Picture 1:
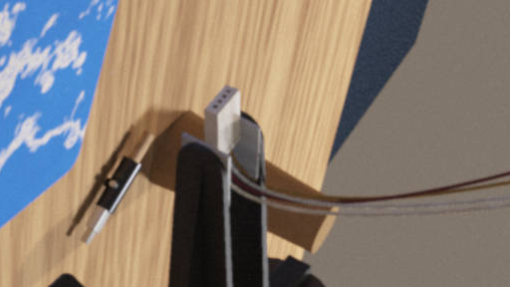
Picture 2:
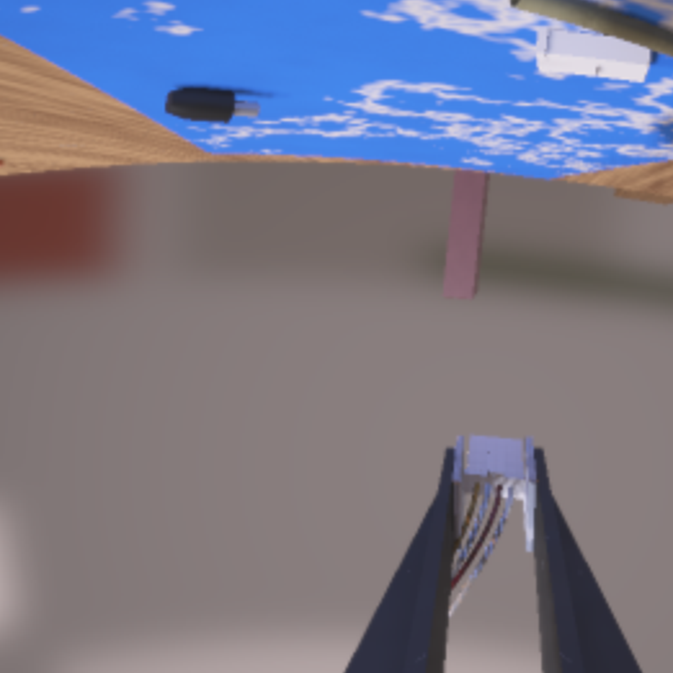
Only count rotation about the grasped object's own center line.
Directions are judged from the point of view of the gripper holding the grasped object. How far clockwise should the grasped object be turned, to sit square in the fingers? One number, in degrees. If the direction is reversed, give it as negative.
-6
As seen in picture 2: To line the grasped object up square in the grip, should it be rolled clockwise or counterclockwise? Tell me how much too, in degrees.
6° counterclockwise
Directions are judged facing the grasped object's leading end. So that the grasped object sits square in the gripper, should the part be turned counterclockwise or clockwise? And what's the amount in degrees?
6° clockwise
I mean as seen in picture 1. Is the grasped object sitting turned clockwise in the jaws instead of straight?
no
